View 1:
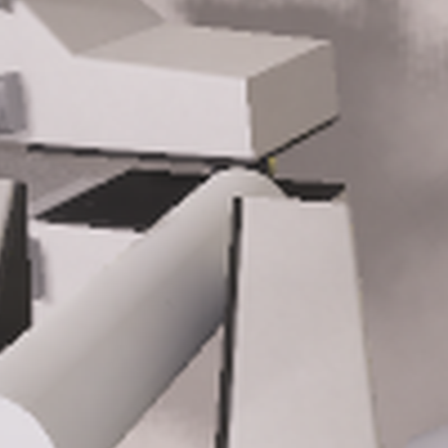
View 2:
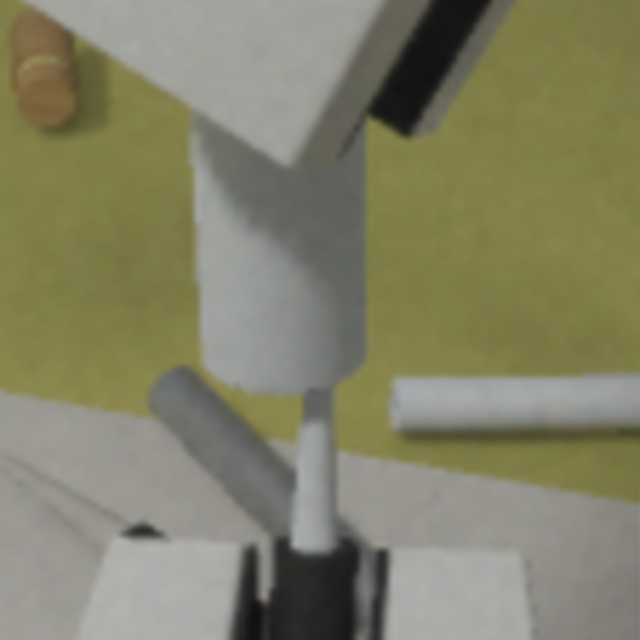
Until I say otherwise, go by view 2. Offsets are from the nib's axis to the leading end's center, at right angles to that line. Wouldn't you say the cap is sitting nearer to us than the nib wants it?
No
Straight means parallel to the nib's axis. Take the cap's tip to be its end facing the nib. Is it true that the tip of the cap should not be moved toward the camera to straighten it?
No
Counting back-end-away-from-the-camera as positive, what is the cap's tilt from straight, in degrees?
-17 degrees
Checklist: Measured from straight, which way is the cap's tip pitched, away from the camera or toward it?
The tip is pitched 17° away from the camera.
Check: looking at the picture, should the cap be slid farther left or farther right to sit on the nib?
Farther right
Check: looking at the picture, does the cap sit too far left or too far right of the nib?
Too far left
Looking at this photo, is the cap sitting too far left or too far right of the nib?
It's sitting too far left.
